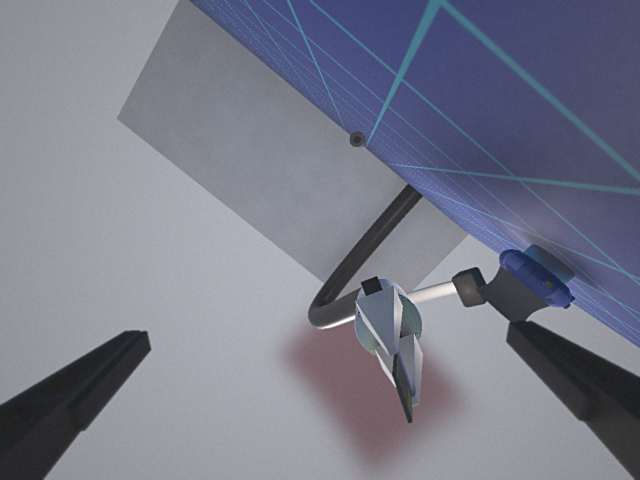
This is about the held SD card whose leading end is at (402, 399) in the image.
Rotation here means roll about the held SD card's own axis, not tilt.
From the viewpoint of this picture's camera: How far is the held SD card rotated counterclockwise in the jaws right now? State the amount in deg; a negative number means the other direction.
-4
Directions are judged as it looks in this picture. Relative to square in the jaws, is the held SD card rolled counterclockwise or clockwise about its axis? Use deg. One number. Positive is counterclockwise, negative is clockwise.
-4
